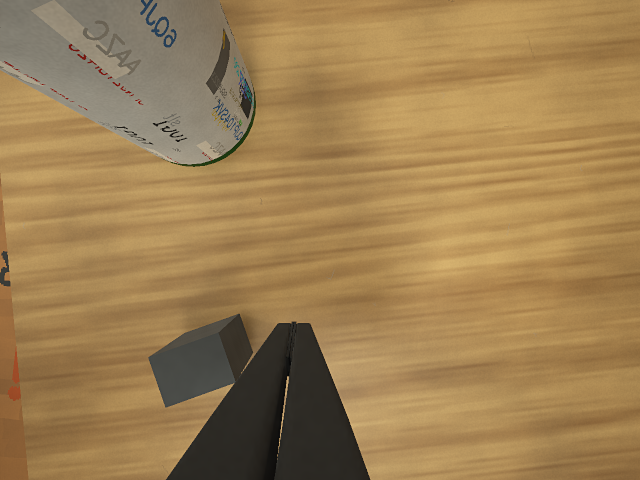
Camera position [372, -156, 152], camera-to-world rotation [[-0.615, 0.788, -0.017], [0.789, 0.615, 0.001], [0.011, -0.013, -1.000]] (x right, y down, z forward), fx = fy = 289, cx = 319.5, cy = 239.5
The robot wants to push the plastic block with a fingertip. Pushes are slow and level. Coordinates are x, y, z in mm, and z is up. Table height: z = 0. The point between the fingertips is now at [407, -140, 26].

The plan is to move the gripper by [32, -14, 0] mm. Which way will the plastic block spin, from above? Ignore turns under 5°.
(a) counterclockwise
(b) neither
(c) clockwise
c
